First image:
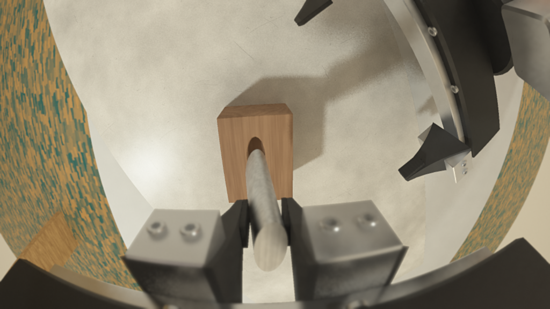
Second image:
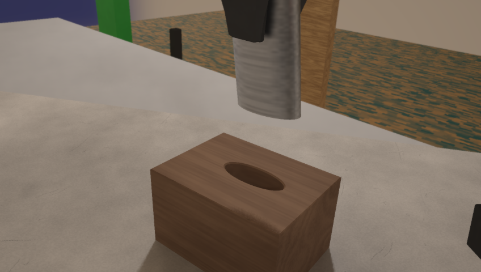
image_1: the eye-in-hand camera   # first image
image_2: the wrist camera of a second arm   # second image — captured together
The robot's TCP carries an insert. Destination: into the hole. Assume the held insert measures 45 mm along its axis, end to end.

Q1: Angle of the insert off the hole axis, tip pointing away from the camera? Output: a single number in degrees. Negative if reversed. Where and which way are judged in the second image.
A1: 1

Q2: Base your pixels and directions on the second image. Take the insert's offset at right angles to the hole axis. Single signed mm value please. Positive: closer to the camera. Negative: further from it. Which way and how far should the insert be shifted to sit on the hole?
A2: -2.6

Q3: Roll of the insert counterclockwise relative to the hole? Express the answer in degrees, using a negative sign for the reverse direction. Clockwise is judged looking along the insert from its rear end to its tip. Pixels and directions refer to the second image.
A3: -5

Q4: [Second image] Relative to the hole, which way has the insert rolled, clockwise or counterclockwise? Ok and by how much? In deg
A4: clockwise, 5°

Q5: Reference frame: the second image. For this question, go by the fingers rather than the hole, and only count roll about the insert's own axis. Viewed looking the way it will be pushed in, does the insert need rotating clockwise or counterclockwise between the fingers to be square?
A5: counterclockwise

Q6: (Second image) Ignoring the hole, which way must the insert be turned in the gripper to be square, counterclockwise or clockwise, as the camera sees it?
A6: It must be turned counterclockwise in the gripper.

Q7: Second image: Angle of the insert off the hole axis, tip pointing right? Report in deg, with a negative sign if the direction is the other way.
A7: 6

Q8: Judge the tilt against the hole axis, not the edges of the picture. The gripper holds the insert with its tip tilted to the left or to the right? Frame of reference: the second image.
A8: The tip is tilted to the right.
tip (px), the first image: [256, 173]
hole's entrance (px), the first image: [256, 157]
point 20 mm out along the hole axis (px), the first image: [256, 173]
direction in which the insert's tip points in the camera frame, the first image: [-0.16, -0.46, 0.87]
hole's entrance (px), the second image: [253, 175]
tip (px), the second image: [267, 109]
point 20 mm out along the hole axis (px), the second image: [256, 126]
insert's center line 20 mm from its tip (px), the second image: [265, 50]
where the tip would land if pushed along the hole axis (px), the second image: [262, 179]
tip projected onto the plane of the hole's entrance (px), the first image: [256, 150]
